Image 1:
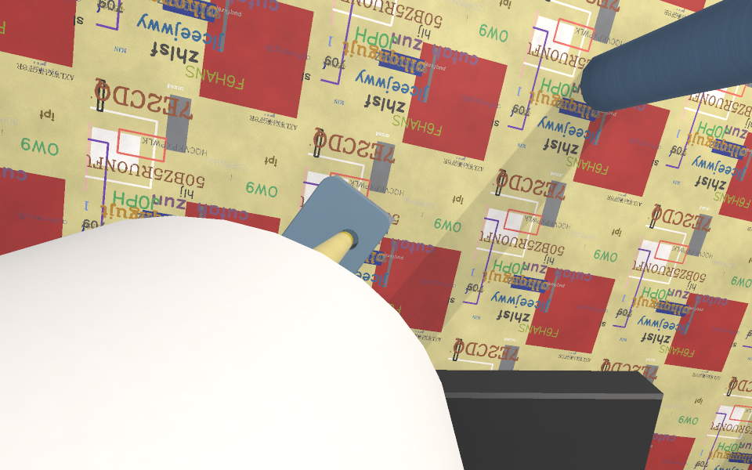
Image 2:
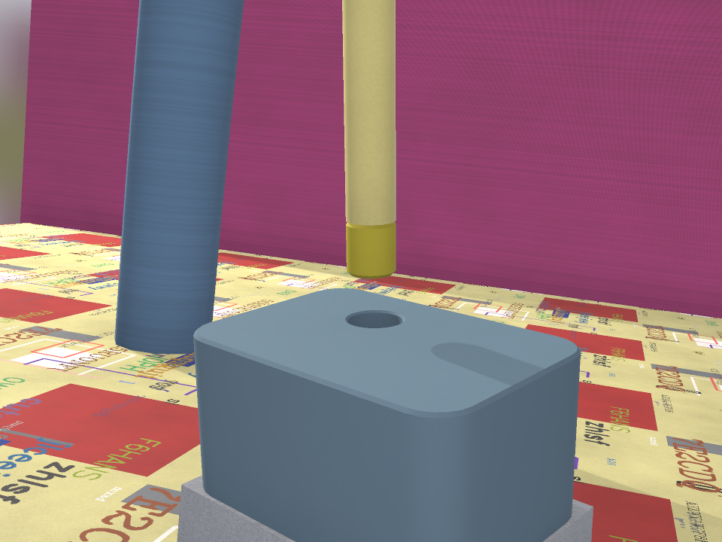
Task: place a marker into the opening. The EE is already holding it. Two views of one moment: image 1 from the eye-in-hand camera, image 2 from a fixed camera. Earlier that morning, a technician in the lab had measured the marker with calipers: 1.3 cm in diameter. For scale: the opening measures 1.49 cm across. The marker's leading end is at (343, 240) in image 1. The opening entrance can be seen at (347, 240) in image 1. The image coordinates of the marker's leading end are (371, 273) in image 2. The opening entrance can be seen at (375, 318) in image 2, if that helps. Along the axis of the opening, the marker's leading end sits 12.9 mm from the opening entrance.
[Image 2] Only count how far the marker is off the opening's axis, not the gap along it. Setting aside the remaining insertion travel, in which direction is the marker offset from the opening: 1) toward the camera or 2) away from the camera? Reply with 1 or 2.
1

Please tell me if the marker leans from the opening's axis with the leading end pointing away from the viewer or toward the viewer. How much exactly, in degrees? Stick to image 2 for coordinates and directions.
0.0°
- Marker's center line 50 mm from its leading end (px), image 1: (334, 249)
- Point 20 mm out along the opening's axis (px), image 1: (344, 242)
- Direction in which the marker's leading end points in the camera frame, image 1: [0.01, -0.08, 1.00]
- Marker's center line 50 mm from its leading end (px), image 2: (369, 78)
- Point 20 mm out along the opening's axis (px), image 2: (374, 246)
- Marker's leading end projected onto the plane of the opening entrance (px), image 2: (371, 320)
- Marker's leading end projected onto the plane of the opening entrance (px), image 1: (345, 238)
